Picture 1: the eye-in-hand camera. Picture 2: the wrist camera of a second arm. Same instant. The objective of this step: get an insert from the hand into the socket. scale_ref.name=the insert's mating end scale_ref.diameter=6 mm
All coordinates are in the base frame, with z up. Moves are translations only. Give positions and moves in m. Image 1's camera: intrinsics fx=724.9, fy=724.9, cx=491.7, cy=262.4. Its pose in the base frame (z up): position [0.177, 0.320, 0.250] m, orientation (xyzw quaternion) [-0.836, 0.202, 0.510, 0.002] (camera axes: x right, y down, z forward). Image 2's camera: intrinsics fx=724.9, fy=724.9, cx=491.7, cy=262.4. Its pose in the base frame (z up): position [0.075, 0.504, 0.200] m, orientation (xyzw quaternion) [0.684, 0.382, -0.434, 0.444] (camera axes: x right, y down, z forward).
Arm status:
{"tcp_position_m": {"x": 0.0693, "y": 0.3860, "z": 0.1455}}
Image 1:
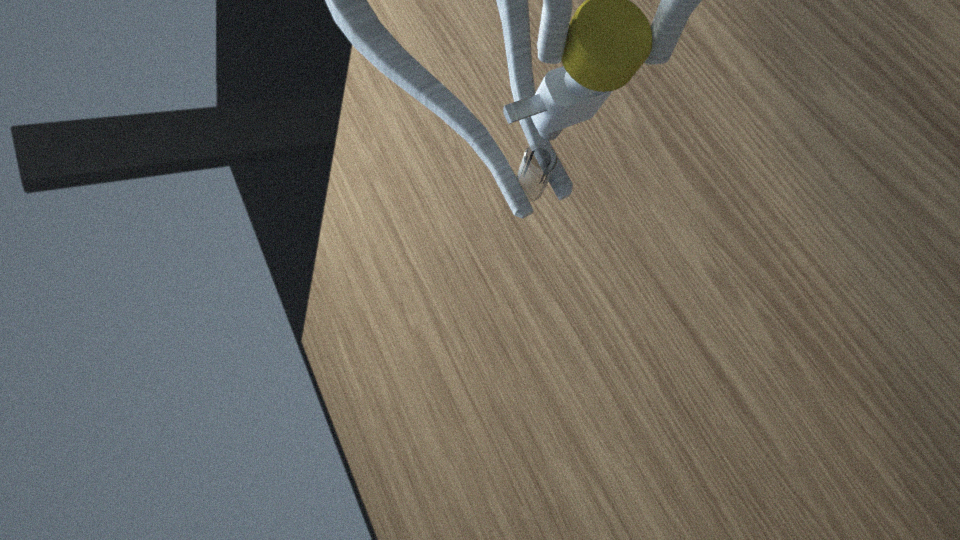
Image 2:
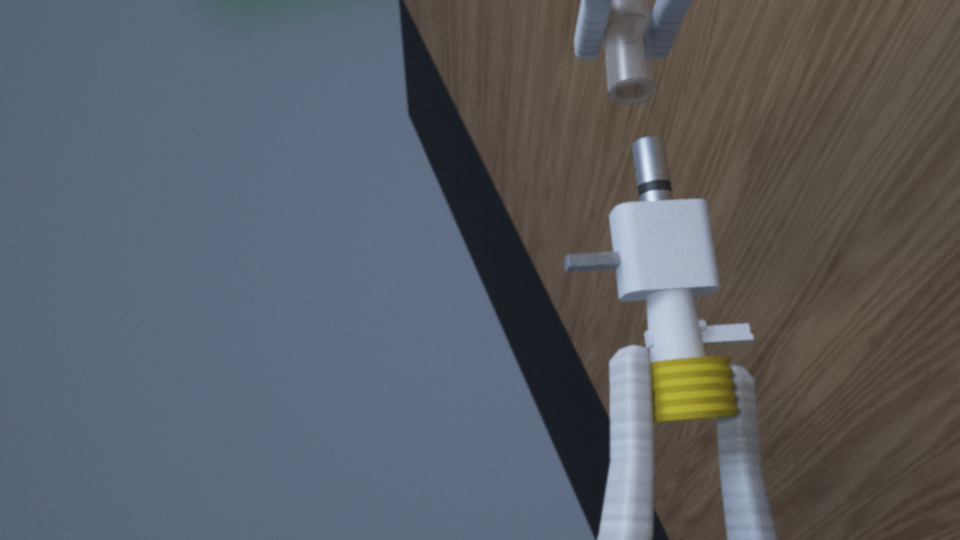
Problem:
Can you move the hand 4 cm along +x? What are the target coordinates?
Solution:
{"x": 0.1093, "y": 0.3860, "z": 0.1455}
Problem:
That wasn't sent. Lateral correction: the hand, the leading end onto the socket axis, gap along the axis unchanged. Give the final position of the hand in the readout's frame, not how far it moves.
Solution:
{"x": 0.0689, "y": 0.3833, "z": 0.1466}
